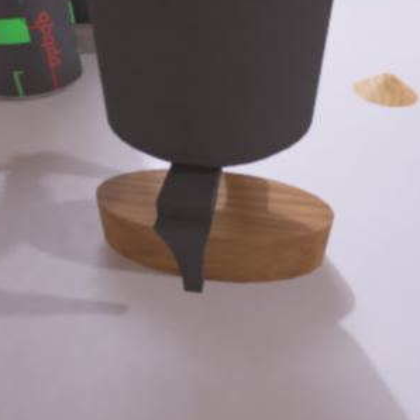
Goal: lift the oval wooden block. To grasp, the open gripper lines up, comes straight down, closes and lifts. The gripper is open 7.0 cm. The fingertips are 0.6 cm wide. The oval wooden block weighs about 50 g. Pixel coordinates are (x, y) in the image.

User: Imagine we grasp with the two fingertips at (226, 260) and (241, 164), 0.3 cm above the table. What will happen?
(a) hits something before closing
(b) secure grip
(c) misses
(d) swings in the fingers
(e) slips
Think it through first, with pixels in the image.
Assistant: Way in: a finger hits the oval wooden block at (233, 229).
Answer: a
